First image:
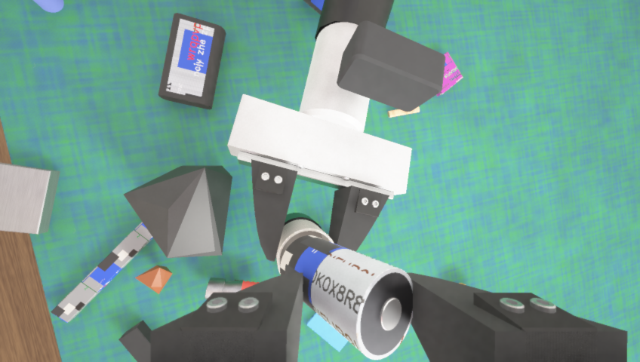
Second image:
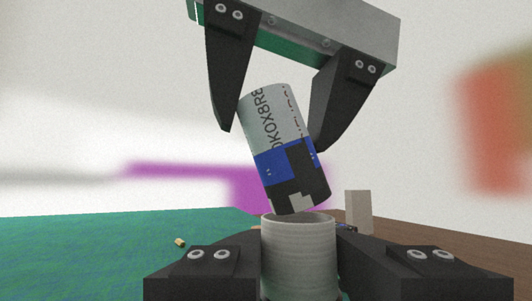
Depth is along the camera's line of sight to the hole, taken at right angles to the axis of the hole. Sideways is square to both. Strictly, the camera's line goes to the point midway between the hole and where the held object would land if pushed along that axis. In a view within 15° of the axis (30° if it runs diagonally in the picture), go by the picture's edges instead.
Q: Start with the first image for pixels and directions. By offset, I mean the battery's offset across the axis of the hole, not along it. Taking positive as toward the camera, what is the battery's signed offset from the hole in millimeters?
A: +1.6 mm

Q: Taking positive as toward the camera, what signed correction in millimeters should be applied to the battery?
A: -1.6 mm

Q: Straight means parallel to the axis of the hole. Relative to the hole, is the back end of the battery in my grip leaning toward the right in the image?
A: Yes

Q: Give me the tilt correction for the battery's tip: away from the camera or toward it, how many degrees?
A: Away from the camera, 10°

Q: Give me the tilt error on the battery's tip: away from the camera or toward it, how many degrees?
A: Toward the camera, 10°

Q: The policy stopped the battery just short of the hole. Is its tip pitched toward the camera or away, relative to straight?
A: Its tip is pitched toward the camera.

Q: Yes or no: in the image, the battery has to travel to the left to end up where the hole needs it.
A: No
